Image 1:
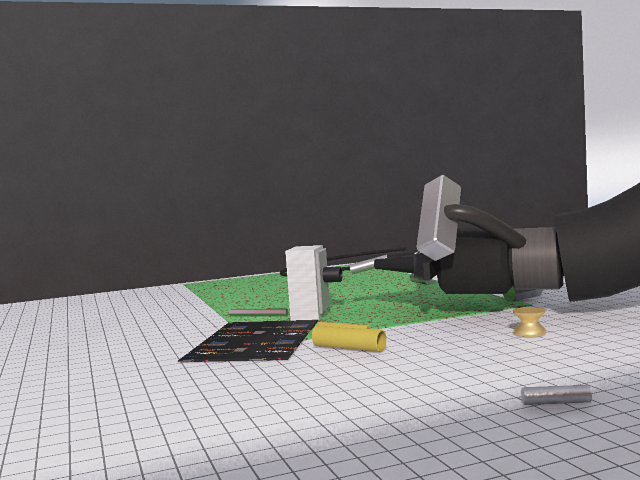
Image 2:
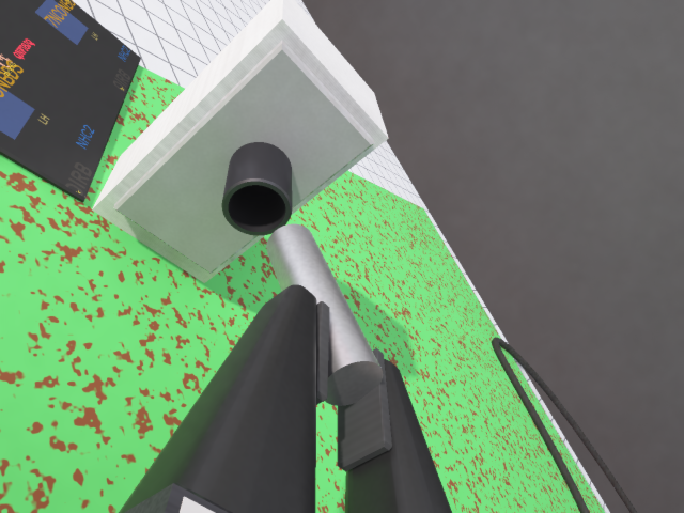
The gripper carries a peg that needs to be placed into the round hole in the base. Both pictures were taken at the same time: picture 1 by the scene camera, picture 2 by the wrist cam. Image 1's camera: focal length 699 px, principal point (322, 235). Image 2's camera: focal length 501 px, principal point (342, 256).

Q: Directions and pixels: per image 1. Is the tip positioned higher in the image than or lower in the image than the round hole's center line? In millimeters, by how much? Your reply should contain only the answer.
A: Higher, 4.2 mm
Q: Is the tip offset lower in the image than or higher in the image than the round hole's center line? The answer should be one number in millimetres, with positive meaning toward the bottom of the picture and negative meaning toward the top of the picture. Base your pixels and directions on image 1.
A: -4.2
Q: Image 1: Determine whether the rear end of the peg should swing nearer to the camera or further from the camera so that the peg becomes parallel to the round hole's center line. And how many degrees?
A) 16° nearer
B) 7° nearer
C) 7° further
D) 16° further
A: B
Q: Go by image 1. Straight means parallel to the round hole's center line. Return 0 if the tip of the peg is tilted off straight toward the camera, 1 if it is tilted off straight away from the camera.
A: 0
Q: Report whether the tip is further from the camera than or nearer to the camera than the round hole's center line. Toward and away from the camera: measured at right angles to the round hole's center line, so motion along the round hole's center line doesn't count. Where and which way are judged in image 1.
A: Further
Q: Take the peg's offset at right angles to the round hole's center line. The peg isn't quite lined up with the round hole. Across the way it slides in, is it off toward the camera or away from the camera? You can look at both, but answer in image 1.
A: away
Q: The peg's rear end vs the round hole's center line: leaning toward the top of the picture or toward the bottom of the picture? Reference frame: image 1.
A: Up
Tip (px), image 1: (351, 269)
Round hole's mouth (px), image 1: (340, 274)
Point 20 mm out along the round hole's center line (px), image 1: (361, 273)
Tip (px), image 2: (290, 244)
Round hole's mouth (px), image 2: (257, 209)
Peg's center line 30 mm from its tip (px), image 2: (338, 352)
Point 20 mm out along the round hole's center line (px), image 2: (251, 272)
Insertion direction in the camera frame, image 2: [-0.08, -0.64, 0.76]
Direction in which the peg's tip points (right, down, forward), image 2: [-0.33, -0.59, 0.74]
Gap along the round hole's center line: 8.7 mm
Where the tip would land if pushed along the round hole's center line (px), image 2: (290, 219)
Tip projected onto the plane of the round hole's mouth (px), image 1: (342, 269)
